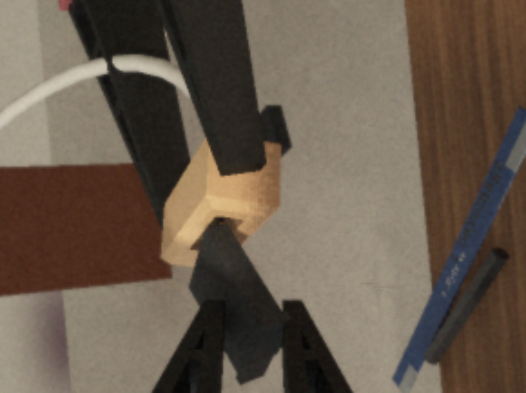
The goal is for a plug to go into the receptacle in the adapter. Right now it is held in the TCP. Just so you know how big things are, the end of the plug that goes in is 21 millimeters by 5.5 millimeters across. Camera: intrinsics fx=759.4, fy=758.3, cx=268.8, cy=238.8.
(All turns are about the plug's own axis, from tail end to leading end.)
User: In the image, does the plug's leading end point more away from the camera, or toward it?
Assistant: away

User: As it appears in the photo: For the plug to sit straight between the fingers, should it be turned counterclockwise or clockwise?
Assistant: counterclockwise

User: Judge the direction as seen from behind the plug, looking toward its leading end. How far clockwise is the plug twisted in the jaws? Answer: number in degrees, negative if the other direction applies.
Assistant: 14

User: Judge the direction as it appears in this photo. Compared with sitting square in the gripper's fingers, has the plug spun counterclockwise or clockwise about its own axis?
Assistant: clockwise
